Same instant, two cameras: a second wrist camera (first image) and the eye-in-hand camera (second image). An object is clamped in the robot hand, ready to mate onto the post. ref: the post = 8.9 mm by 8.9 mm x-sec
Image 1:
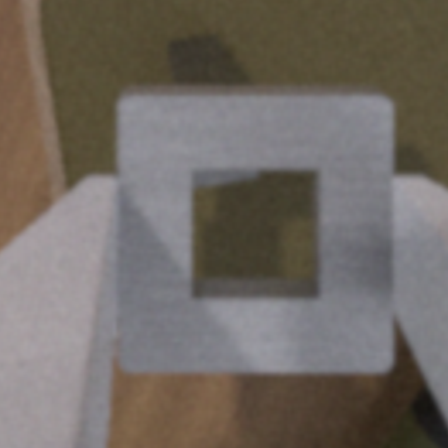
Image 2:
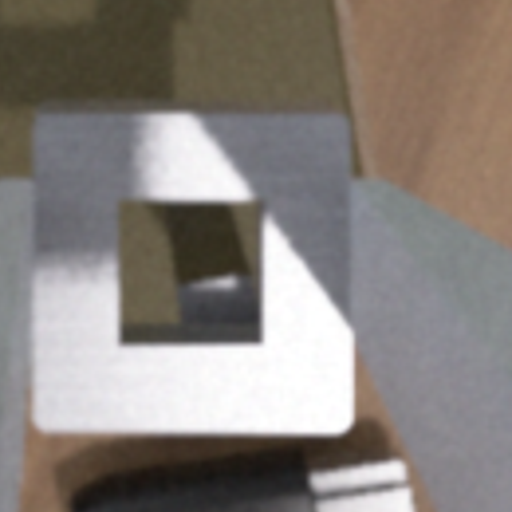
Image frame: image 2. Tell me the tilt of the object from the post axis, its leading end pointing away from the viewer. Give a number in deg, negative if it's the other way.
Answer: -3
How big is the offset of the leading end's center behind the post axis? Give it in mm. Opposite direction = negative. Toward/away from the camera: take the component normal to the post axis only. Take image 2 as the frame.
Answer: -9
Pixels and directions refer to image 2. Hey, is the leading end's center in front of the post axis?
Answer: Yes
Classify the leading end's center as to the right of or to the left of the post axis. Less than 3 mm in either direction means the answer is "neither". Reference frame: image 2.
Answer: neither
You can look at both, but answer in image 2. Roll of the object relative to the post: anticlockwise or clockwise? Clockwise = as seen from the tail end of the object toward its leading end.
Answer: Clockwise
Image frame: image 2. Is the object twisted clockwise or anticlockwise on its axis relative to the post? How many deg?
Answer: Clockwise, 9°
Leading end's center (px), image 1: [251, 217]
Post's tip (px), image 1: [220, 149]
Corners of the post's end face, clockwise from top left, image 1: [181, 122], [248, 111], [258, 177], [191, 188]
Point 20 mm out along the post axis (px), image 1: [233, 198]
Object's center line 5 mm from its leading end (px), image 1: [254, 229]
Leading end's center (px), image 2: [187, 252]
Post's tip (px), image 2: [220, 320]
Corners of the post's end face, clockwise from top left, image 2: [175, 286], [252, 275], [265, 353], [188, 365]
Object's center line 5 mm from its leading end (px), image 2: [190, 266]
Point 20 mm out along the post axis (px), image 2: [234, 381]
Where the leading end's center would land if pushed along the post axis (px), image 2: [186, 246]
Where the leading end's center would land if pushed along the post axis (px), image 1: [249, 211]
